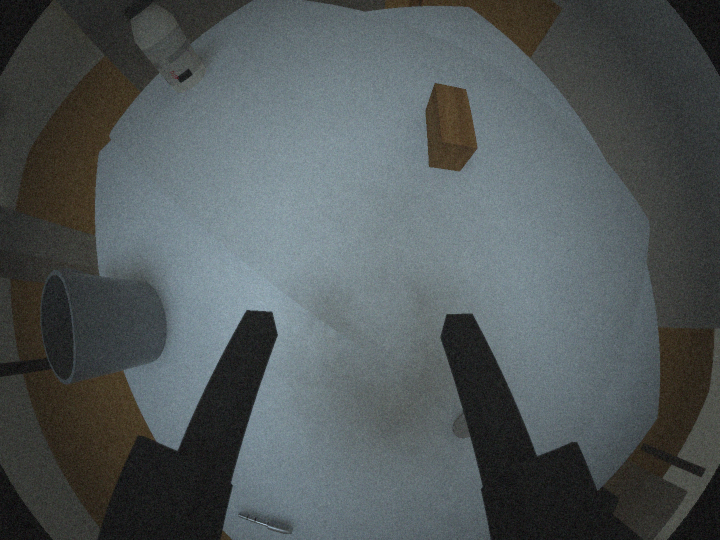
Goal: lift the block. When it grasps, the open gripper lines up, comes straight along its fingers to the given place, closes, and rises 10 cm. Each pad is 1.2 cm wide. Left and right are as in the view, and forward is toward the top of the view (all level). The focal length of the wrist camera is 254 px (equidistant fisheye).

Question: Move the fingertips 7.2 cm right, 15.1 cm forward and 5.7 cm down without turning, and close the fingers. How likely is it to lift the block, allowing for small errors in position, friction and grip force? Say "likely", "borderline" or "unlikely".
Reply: likely

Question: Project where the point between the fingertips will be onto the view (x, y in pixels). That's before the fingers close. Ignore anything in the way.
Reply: [449, 115]

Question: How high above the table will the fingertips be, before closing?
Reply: 1.3 cm
